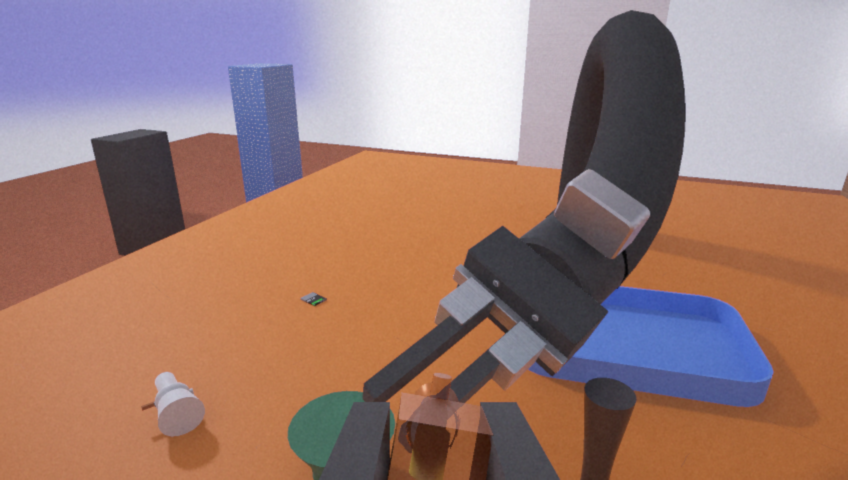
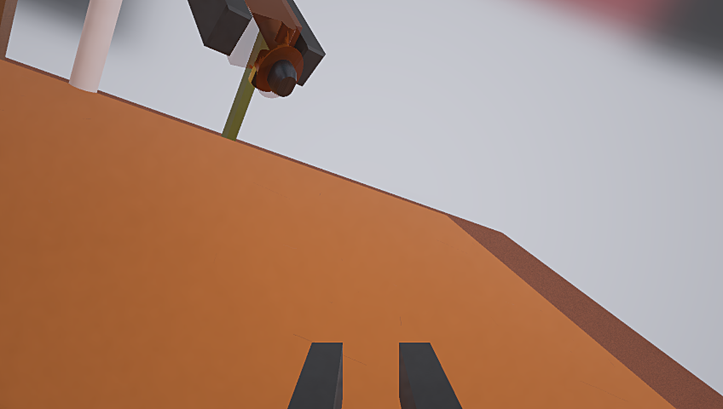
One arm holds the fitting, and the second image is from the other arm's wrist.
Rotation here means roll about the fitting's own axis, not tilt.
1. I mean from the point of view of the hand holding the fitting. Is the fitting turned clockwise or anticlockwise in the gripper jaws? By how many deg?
clockwise, 10 deg
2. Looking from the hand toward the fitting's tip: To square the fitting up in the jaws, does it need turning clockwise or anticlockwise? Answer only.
anticlockwise
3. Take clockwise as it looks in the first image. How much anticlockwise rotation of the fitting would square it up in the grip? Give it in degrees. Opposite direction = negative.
10
